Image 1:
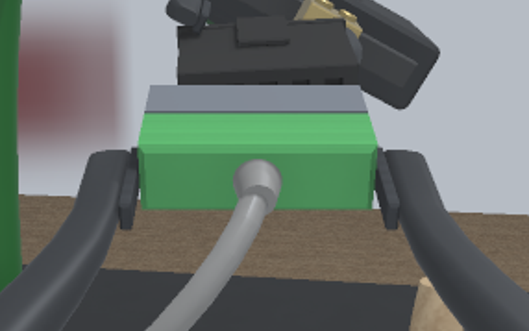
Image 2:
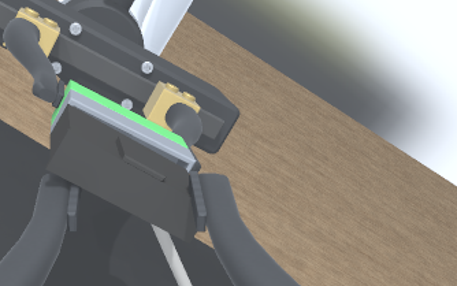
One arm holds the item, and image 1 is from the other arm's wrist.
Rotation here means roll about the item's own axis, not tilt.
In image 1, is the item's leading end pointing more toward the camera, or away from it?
toward
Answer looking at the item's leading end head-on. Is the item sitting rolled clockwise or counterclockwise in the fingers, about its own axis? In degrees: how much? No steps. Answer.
counterclockwise, 31°
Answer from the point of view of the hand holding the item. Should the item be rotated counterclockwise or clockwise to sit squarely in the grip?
counterclockwise
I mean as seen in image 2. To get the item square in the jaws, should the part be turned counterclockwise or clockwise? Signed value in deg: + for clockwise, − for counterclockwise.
-31
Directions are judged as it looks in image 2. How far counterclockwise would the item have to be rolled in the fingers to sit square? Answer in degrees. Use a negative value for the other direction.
+31
